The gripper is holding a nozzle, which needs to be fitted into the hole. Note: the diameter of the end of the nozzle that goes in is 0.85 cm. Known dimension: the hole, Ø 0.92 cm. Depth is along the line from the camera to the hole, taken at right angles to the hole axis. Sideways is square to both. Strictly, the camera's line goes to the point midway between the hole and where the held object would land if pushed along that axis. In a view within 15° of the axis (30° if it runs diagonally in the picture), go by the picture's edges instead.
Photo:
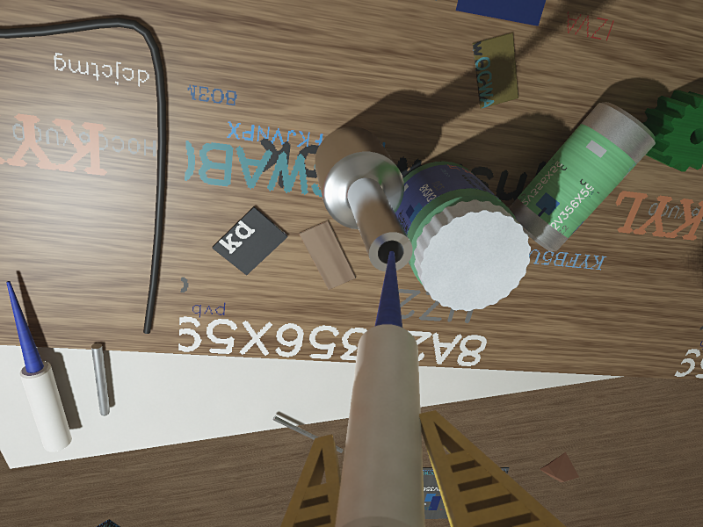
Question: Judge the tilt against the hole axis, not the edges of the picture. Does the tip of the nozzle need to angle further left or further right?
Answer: Further left

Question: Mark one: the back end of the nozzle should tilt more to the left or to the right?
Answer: right

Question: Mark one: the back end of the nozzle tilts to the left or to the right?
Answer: left

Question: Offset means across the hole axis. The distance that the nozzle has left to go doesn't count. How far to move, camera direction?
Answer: 0.6 mm away from the camera.

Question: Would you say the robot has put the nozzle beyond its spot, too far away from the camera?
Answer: No

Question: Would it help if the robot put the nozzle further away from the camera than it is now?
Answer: Yes

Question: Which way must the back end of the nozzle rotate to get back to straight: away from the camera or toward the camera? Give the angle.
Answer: Away from the camera, 6°

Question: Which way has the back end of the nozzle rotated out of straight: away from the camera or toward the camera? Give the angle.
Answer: Toward the camera, 6°
